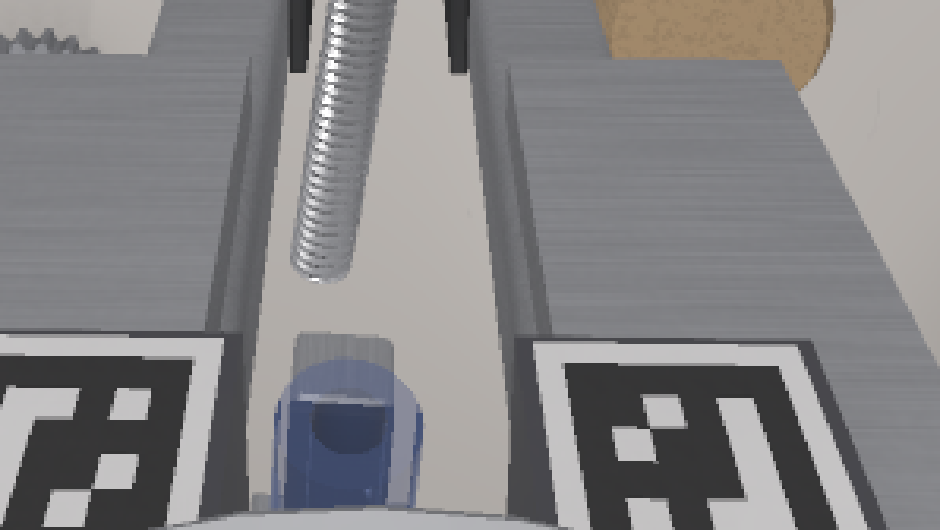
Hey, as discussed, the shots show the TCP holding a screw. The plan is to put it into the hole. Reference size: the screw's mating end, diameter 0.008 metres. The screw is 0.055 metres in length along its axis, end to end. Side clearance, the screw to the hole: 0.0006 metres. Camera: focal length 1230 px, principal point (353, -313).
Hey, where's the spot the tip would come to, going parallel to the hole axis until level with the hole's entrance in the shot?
(313, 363)
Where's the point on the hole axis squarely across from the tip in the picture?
(357, 314)
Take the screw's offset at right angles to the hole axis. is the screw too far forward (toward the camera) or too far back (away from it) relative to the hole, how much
too far back, 8 mm
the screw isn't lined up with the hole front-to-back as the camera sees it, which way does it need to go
forward, toward the camera
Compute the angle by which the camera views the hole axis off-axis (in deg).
40.9°
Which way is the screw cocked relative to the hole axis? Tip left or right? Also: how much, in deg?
left, 4.3°
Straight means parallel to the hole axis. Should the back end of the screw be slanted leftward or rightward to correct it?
It should be slanted leftward.
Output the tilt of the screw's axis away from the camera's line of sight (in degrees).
46.8°
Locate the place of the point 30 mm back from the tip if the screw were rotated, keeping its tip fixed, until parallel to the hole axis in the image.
(334, 53)
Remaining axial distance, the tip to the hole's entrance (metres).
0.016 m
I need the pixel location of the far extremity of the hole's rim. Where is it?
(351, 387)
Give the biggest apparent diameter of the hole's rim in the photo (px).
76 px
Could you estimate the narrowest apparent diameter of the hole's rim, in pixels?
67 px
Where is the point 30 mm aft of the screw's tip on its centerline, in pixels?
(353, 55)
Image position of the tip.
(320, 261)
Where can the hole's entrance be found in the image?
(349, 420)
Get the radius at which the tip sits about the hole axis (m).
0.009 m
